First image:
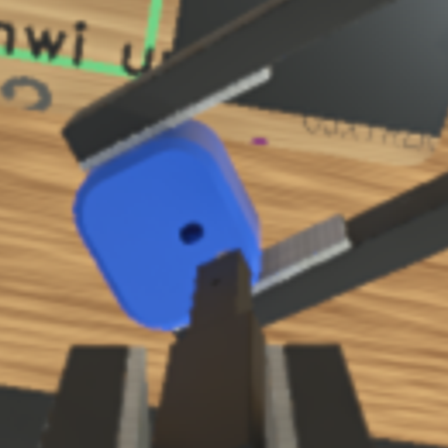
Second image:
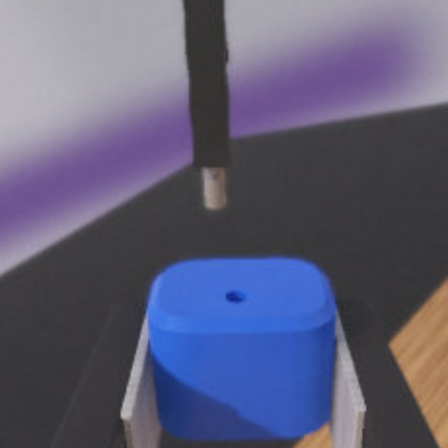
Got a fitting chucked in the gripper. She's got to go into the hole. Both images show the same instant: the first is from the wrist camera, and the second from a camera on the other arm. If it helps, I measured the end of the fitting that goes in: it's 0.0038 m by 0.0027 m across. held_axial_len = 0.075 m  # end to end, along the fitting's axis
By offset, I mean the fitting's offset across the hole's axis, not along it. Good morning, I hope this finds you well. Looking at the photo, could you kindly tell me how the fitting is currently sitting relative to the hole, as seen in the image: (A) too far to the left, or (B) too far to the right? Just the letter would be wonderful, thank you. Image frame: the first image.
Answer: B
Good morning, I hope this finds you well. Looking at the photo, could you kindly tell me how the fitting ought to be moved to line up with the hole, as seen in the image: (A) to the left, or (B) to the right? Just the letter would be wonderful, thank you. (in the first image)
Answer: A
